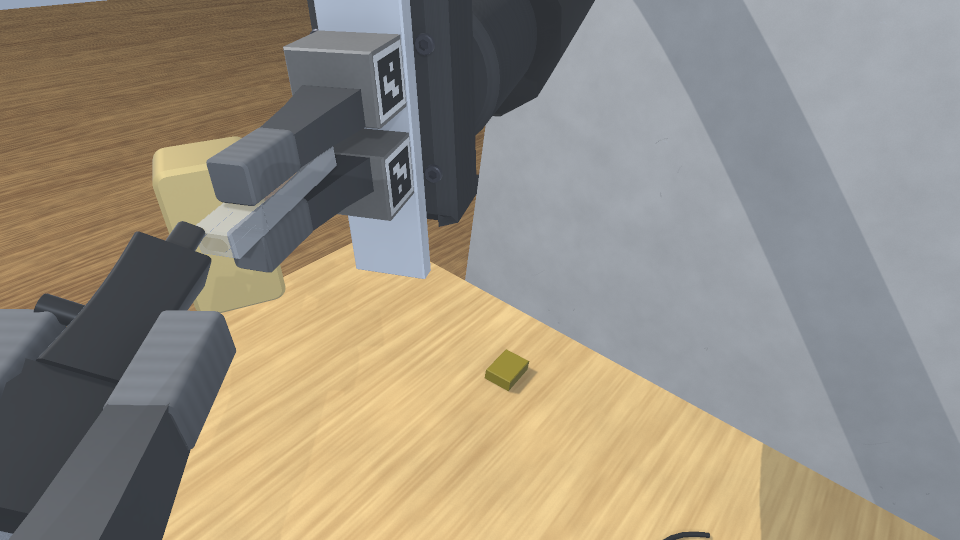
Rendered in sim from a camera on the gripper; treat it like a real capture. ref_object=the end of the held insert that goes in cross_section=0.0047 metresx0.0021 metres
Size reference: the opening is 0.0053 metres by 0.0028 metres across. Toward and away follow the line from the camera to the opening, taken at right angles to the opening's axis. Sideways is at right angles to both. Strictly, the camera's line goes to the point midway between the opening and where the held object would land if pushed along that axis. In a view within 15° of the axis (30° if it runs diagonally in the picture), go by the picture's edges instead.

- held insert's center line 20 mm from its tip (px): (138, 309)

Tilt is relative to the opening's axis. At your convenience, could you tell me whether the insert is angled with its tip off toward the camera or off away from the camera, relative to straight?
Away
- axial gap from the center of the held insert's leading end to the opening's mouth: 1.2 mm

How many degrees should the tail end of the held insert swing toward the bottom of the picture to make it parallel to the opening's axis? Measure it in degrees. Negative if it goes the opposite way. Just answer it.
-12

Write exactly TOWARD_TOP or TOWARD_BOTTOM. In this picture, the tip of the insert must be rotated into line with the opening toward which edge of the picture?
TOWARD_BOTTOM
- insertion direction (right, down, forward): [0.28, -0.57, 0.77]
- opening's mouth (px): (214, 244)
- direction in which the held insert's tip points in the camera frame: [0.01, -0.63, 0.78]

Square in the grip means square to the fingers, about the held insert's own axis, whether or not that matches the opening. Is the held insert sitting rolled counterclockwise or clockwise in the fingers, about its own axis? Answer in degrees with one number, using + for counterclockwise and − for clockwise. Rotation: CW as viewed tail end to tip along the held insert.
-26
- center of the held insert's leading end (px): (191, 228)
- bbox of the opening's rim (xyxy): [201, 237, 228, 252]

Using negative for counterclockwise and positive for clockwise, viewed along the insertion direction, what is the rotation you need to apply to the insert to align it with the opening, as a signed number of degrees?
-29°

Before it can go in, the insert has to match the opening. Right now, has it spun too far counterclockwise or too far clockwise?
clockwise
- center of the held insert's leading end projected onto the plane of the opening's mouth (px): (196, 225)

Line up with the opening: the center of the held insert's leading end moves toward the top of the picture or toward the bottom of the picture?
down

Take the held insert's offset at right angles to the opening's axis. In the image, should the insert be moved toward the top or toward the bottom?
Bottom

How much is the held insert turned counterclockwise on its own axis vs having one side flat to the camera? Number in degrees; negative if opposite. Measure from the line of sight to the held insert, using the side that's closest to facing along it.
14
